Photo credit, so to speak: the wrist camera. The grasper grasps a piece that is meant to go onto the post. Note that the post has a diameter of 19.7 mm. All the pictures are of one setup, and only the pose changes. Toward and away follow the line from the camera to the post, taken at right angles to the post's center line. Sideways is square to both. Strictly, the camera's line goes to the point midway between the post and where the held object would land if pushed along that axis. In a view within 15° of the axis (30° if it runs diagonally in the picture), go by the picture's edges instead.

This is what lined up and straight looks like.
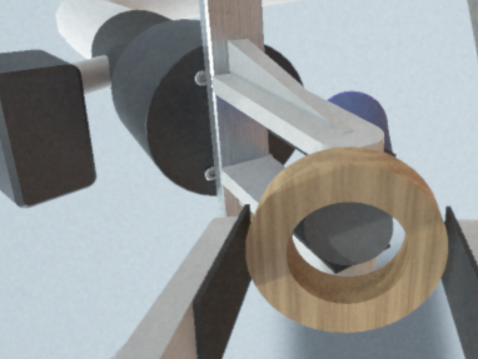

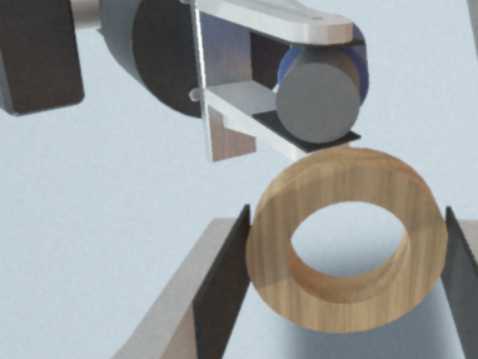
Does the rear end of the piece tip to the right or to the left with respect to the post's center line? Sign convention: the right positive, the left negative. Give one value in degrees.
4

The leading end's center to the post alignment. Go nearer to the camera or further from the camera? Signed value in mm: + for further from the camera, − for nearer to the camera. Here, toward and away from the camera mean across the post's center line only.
-22.7
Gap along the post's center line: 16.5 mm

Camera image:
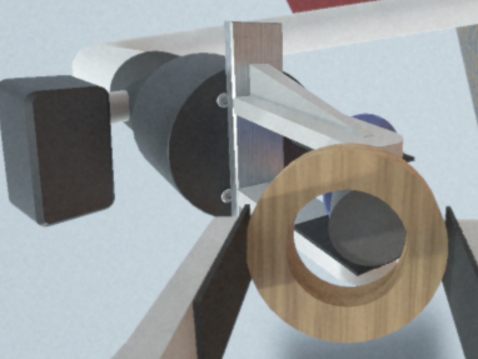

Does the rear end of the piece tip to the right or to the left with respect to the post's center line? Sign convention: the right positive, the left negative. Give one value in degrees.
-3

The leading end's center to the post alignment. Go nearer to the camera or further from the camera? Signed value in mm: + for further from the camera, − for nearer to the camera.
-0.1

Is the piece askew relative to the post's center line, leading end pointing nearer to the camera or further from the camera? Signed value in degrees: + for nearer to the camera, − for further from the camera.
-6
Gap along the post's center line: 2.5 mm

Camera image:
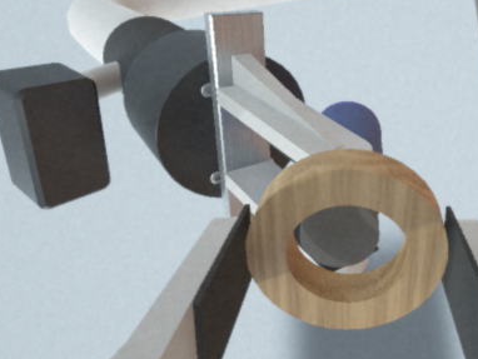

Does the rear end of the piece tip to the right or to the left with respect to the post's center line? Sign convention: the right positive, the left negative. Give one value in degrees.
-1

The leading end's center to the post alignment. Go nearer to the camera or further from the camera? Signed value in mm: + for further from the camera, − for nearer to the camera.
8.5

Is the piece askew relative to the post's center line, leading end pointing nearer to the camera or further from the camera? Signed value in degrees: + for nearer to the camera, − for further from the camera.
2
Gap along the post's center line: 9.6 mm

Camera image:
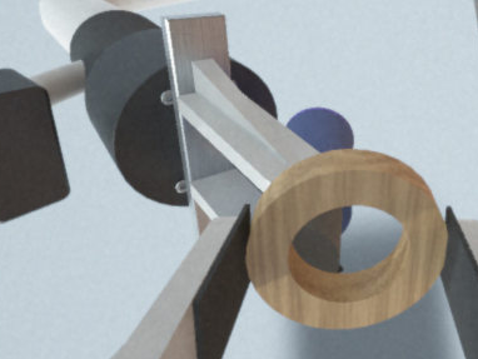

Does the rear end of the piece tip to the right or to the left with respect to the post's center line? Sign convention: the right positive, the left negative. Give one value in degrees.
5

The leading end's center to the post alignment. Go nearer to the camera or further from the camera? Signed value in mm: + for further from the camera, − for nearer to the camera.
12.4
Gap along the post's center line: 2.9 mm

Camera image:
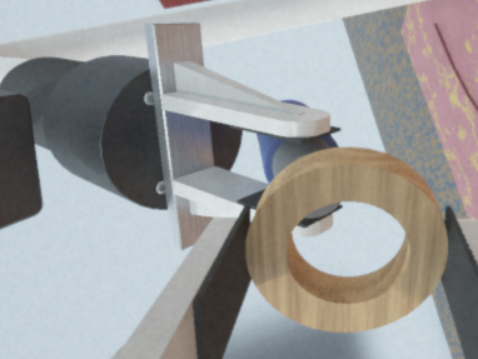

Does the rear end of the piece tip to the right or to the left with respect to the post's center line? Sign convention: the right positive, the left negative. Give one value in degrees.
-16

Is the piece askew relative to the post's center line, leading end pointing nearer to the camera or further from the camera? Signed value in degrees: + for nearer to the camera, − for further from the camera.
1
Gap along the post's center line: 30.6 mm

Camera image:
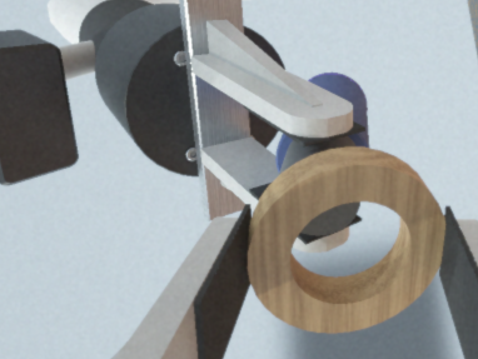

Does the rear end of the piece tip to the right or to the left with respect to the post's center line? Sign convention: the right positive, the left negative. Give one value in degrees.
11

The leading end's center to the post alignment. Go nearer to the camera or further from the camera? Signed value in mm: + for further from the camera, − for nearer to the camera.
-4.2
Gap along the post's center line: 5.4 mm

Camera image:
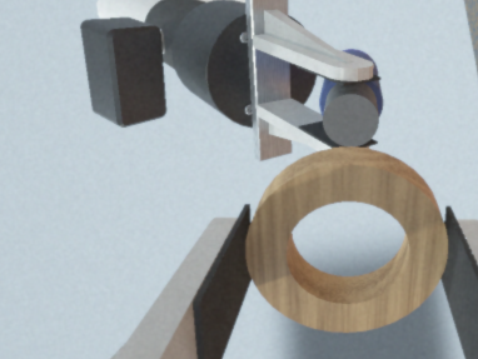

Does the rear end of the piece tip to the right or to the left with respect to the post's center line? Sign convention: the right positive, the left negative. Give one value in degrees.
0

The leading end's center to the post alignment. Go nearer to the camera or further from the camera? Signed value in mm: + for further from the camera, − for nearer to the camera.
-2.3

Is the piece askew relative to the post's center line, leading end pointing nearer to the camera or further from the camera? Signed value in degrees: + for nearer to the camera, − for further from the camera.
0
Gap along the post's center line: 62.8 mm
